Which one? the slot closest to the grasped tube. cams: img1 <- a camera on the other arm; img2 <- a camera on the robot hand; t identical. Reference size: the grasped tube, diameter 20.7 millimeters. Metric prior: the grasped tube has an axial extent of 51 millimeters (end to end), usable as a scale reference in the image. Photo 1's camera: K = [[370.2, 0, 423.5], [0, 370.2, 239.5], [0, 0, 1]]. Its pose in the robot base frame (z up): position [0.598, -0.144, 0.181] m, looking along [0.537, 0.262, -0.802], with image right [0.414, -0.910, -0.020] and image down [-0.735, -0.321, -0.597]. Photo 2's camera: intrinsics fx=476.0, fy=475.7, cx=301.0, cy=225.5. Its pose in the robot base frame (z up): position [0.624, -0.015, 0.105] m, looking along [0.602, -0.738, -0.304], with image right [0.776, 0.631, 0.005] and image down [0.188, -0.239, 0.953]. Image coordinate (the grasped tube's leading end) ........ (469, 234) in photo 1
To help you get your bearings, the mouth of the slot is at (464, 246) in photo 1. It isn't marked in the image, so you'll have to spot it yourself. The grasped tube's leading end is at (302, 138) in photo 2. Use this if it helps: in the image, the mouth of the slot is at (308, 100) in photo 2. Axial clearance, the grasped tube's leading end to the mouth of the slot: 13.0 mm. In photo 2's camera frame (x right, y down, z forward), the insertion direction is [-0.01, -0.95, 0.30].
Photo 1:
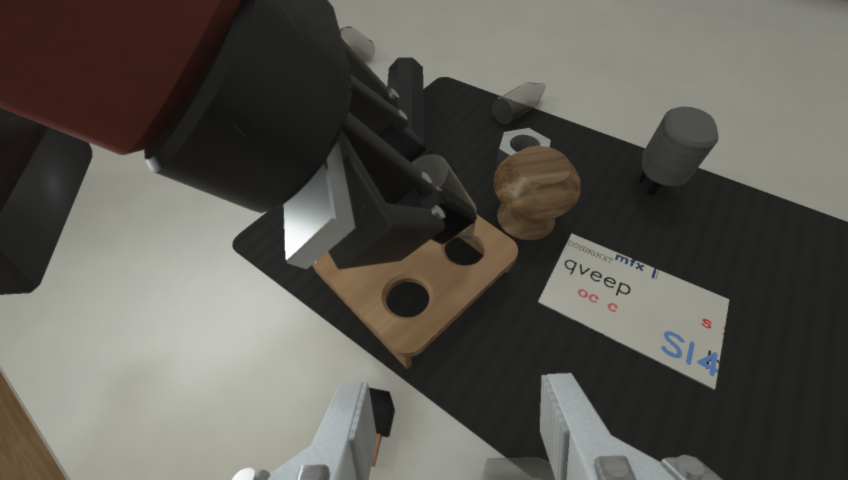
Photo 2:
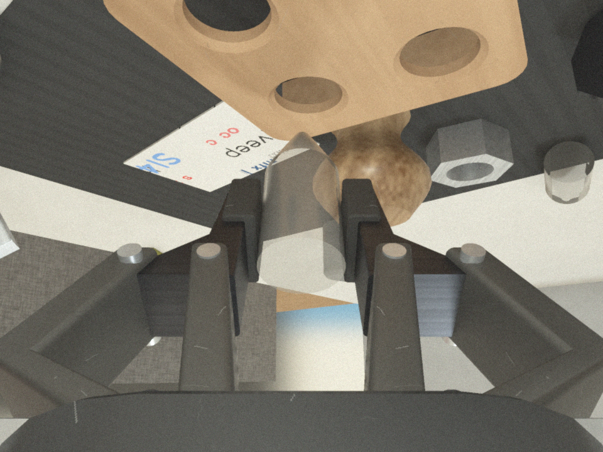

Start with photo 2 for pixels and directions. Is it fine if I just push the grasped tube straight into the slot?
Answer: No. Tilt the grasped tube's tail end 26° further from the camera, pivoting on its tip. Shift the grasped tube 2 mm to the right and 1 mm nearer to the camera. Then guide it straight in.
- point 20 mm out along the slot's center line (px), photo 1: (467, 222)
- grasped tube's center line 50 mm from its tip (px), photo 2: (301, 265)
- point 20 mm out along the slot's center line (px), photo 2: (309, 158)
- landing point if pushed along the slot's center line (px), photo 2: (301, 101)
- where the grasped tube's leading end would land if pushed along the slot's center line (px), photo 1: (467, 249)
